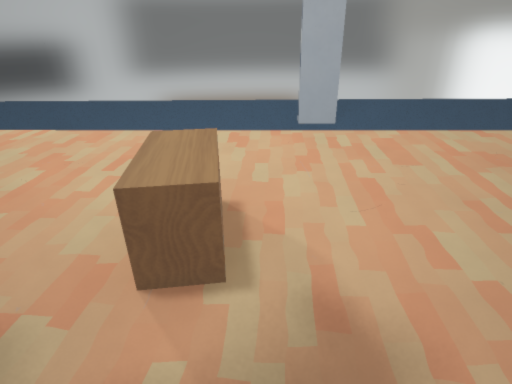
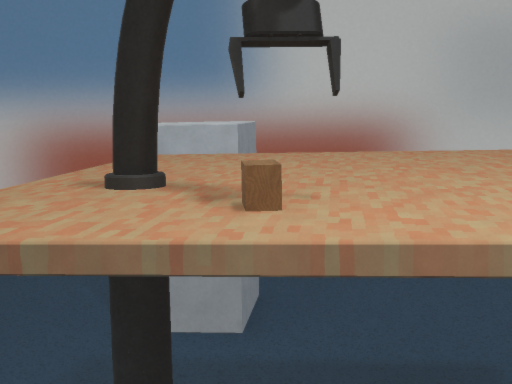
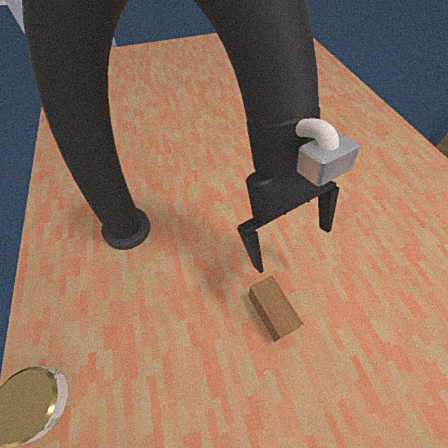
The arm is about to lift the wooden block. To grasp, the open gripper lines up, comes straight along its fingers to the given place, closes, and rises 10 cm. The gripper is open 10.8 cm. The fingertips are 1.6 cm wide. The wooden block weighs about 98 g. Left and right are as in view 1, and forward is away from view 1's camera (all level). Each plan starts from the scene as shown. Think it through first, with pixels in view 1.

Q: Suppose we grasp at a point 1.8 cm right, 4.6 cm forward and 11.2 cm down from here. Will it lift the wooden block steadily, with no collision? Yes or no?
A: Open fingertips: [49, 223] and [253, 202]
Their height above the table: 1.5 cm
Way in: clear.
The fingers overlap it by 4.3 cm from their tips.
Width at the pads: 3.9 cm
Once gripped, the pads press on it head-on.
Weight: about 98 g
Center of mass: [183, 196]
The pads can hold that.
Answer: Yes

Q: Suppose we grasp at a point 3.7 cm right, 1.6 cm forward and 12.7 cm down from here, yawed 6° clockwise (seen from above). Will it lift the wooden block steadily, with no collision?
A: Open fingertips: [68, 277] and [294, 262]
Their height above the table: 0.0 cm
Way in: a finger hits the table at [297, 271].
Answer: No
